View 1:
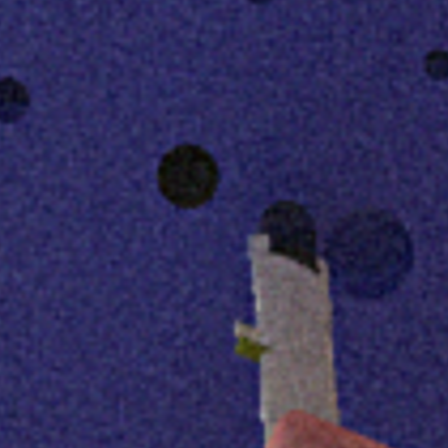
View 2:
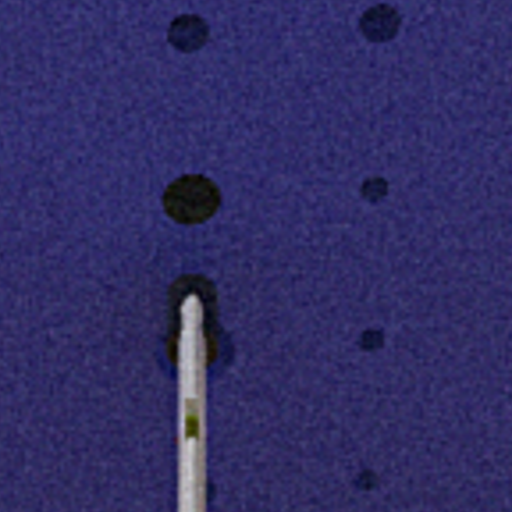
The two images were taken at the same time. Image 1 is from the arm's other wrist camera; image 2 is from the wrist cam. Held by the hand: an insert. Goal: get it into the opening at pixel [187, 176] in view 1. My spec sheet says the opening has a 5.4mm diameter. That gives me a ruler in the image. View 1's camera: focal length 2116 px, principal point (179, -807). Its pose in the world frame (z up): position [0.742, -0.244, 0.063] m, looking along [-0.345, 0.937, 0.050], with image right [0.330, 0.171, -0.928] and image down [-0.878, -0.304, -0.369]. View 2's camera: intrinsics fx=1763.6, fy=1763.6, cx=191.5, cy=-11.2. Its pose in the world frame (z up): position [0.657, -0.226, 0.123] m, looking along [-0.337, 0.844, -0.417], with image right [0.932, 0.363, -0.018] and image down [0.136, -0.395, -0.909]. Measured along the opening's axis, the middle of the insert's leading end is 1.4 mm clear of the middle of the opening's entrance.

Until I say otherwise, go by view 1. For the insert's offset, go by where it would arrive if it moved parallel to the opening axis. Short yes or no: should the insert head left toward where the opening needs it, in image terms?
Yes
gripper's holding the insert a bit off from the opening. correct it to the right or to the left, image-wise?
to the left
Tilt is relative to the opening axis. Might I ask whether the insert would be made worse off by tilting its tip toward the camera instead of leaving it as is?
Yes
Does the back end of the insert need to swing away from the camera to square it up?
No
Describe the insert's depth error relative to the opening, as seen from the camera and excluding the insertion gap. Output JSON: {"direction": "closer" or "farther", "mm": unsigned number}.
{"direction": "farther", "mm": 3.9}
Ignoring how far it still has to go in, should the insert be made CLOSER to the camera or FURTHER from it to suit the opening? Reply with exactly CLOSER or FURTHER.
CLOSER
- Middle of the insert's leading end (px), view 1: (286, 227)
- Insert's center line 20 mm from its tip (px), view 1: (296, 351)
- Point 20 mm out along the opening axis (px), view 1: (186, 269)
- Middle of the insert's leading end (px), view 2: (192, 293)
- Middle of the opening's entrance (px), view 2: (191, 199)
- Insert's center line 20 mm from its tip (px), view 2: (192, 441)
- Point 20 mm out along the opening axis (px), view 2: (211, 331)
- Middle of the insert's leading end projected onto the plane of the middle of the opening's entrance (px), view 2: (190, 284)
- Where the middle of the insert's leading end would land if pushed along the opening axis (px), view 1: (285, 220)
